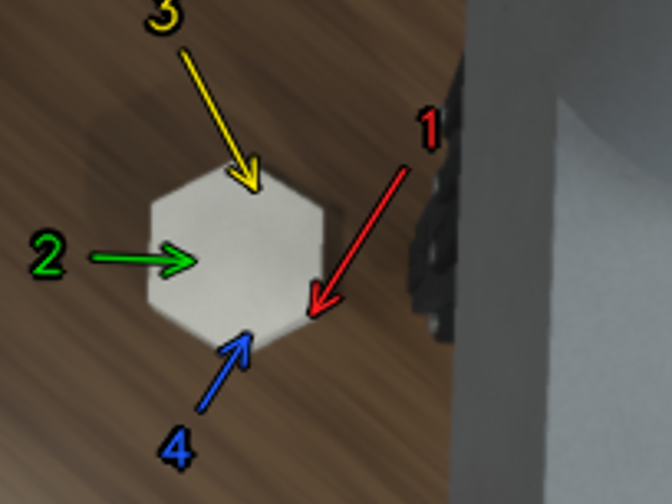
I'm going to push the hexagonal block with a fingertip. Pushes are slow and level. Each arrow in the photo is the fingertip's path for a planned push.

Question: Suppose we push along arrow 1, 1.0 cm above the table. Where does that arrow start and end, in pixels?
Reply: From (404, 169) to (313, 312)

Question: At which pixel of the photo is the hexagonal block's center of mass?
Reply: (236, 262)

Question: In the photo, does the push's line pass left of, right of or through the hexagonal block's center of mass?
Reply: Right of it

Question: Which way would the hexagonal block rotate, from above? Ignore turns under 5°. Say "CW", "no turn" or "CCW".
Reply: CW
